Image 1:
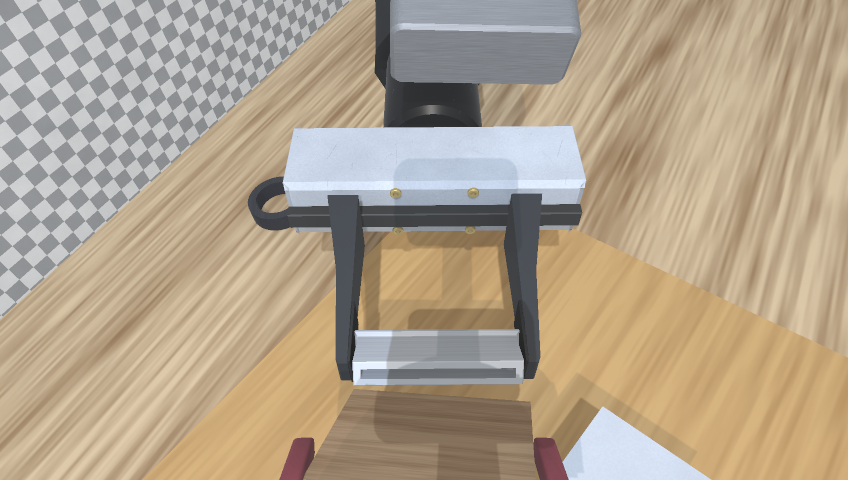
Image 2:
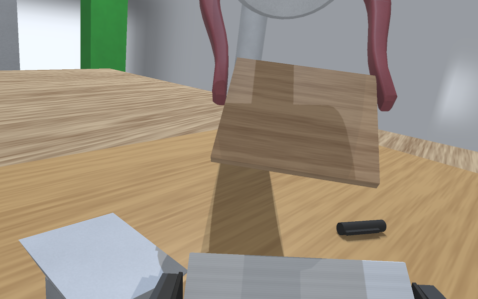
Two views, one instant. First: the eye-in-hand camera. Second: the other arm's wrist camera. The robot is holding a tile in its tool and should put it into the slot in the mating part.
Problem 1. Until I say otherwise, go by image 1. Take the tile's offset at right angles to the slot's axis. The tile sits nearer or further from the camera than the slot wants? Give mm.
Nearer, 7 mm.

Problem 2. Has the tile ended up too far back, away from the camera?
No

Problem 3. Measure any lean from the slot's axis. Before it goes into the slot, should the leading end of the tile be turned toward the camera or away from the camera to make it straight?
toward

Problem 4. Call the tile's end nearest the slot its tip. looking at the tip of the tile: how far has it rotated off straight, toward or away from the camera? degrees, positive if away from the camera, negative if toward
+6°

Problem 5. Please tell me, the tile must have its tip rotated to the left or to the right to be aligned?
To the left.

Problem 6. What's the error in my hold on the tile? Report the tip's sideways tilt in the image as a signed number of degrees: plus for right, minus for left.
8°
